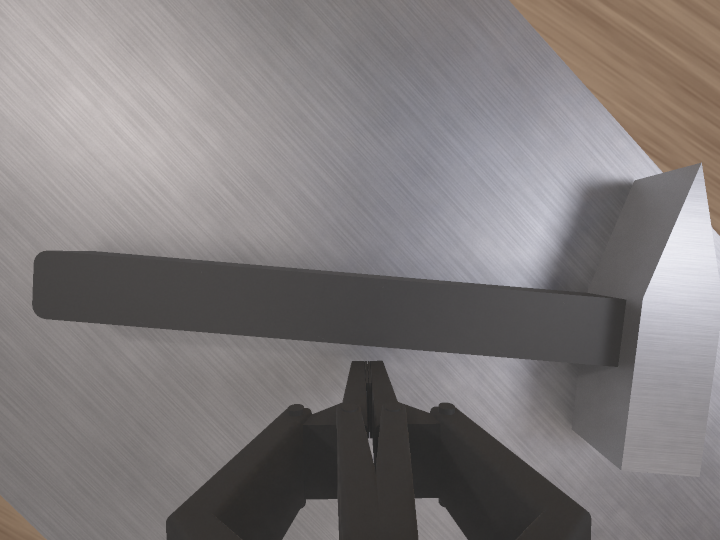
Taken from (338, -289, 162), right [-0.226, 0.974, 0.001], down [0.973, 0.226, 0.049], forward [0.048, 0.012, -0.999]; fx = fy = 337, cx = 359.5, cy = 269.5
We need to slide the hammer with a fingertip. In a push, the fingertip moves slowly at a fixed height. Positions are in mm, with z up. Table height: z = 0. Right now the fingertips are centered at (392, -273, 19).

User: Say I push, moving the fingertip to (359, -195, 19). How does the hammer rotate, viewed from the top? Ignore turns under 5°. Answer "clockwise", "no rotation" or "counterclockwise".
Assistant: clockwise

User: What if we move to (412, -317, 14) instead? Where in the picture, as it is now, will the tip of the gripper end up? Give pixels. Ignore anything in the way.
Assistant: (261, 402)

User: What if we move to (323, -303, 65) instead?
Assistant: (323, 190)
